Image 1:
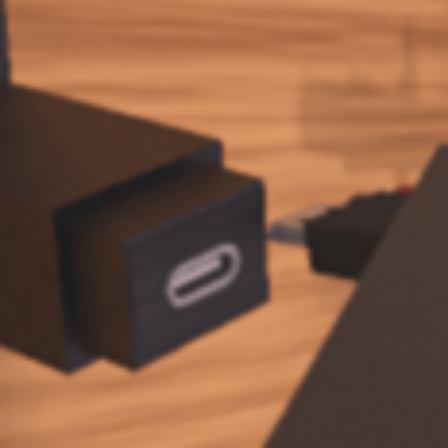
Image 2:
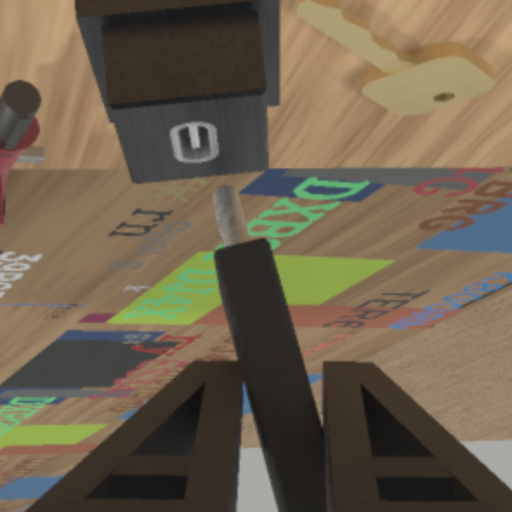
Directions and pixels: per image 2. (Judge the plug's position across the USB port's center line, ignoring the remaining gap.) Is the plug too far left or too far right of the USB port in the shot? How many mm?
Right, 2.4 mm
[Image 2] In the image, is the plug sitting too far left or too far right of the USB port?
Right
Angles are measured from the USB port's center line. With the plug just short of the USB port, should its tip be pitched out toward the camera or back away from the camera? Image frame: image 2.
Out toward the camera
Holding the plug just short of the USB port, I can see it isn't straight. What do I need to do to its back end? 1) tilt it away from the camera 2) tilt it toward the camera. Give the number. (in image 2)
1
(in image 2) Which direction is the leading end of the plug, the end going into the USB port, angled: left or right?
left
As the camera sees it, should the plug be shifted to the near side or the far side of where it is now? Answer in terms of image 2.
the near side
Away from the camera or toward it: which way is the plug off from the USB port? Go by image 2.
away
